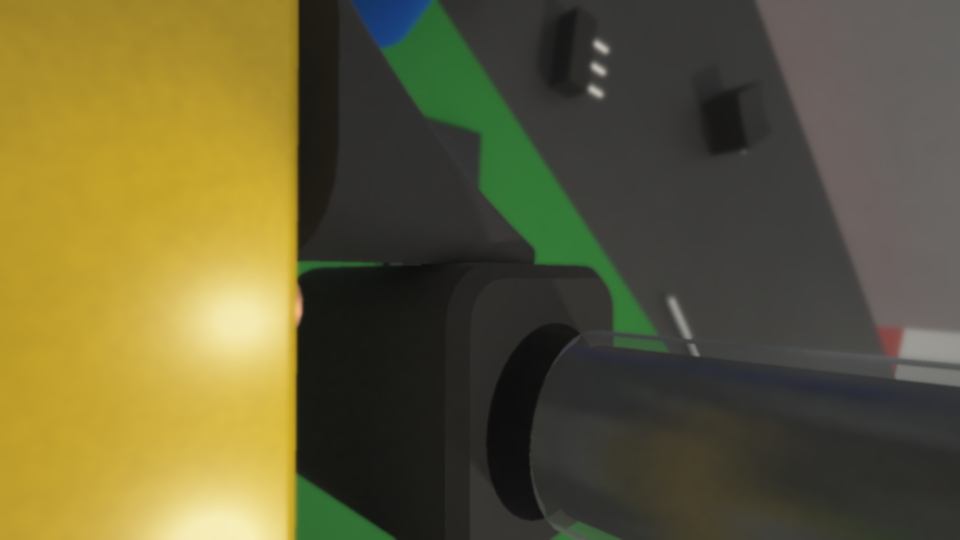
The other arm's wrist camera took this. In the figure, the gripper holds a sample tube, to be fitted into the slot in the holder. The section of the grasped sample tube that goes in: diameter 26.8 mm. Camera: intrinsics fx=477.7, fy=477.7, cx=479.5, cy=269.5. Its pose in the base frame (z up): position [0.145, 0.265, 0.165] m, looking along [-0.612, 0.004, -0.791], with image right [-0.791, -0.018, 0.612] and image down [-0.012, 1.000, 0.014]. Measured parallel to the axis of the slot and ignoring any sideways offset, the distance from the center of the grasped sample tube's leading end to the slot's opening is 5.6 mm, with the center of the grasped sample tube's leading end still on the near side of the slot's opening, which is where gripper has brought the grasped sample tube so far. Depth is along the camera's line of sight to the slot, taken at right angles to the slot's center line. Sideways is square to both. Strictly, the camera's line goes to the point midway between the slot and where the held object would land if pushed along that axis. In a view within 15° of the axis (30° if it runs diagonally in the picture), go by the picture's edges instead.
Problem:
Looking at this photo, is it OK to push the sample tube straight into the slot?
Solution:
Yes. It's lined up and straight, so slide it straight in.
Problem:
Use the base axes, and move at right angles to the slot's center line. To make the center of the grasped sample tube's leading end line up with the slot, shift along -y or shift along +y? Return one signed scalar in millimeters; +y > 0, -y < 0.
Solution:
0
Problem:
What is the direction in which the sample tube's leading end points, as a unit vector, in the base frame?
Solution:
[0.13, 0.02, -0.99]
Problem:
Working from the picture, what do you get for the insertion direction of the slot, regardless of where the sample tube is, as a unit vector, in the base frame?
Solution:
[0.13, 0.02, -0.99]
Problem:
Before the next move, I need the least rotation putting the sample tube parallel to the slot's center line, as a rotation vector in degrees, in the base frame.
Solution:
[0, 0, 0]
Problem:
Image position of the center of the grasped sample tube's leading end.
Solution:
(585, 427)
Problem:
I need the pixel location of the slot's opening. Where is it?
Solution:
(552, 418)
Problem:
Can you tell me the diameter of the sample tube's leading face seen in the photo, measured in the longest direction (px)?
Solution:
183 px
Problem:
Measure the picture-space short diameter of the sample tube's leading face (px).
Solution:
93 px
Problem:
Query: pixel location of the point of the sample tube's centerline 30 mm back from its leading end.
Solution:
(863, 498)
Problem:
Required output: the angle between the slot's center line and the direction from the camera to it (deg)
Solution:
56 deg
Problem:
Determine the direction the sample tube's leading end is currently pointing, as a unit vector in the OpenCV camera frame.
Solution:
[-0.71, 0.01, 0.70]
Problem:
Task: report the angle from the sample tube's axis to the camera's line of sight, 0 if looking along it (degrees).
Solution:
59 deg
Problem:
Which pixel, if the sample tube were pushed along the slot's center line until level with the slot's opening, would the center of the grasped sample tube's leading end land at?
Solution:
(552, 418)
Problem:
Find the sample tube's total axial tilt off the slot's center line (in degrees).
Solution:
0 deg
